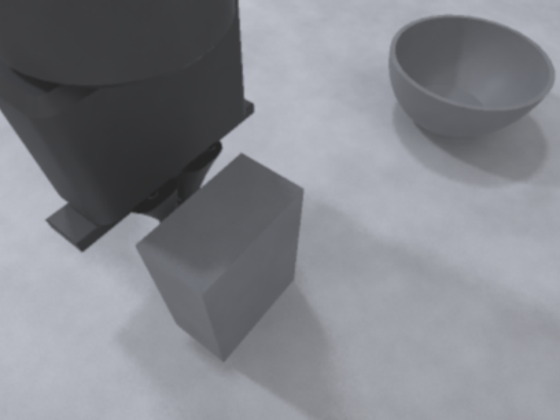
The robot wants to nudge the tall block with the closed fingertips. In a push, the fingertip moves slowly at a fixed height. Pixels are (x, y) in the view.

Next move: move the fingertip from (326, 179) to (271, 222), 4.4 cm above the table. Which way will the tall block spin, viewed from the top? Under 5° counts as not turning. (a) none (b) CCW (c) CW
a

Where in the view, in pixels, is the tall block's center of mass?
(231, 266)
